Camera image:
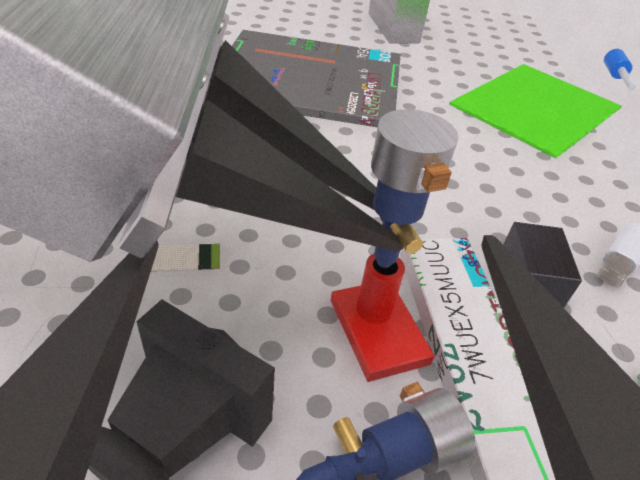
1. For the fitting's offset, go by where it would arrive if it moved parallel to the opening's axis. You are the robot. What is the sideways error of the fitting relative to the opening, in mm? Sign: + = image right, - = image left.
-0.8 mm
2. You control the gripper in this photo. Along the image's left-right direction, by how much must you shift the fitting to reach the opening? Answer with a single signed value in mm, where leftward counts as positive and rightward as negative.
-0.8 mm
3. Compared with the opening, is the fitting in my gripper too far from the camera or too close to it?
It's too close to the camera.
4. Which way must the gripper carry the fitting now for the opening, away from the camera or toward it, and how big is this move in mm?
Away from the camera, 1.5 mm.
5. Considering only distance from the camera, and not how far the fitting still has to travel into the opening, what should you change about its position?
Move it farther from the camera
